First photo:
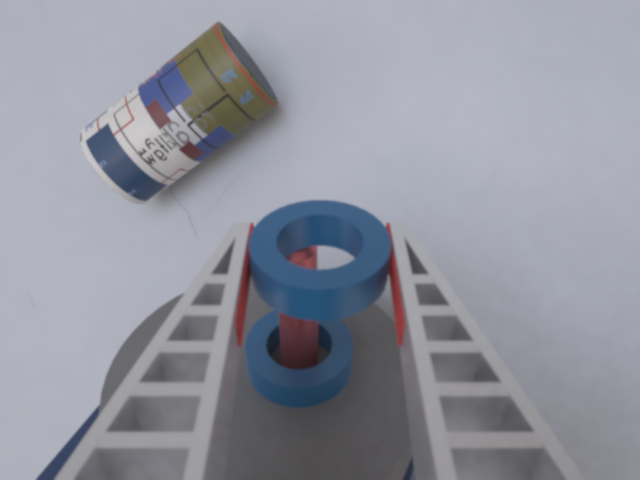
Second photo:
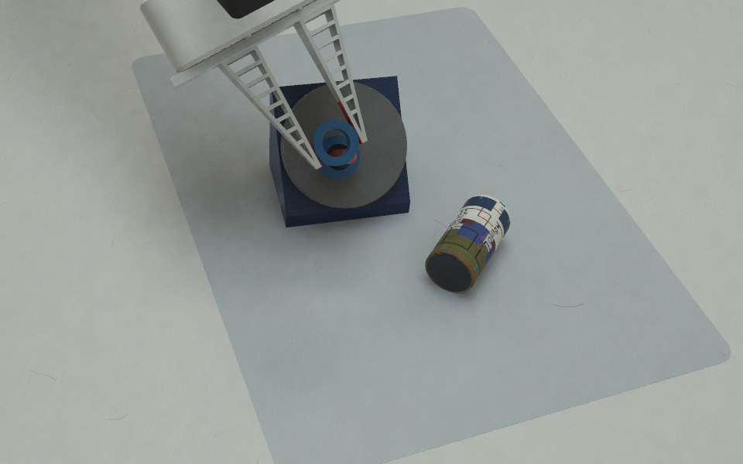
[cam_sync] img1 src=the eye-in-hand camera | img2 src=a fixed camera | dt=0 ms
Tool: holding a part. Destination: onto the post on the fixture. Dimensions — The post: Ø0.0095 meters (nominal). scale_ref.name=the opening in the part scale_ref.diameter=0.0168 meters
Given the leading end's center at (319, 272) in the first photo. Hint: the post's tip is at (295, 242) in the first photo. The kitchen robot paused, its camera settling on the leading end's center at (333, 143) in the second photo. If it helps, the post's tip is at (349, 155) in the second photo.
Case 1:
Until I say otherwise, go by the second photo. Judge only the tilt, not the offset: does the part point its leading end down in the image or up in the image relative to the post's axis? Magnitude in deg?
0°
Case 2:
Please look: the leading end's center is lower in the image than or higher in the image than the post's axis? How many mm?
higher, 7.5 mm
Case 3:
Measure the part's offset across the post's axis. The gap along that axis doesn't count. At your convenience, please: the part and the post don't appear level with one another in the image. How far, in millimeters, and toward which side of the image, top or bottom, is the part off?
Toward the top, 7.5 mm
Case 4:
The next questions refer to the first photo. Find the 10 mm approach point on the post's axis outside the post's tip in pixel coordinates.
(294, 205)
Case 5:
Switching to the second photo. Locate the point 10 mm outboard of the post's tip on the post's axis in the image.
(353, 155)
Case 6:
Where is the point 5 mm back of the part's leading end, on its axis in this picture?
(335, 143)
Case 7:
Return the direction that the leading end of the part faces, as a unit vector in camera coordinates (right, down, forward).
[-0.23, -0.05, 0.97]
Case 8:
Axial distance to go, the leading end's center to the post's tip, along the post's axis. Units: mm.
1.7 mm
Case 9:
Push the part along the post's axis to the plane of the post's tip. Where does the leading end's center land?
(333, 143)
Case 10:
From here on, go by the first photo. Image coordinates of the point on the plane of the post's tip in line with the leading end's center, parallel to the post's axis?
(319, 278)
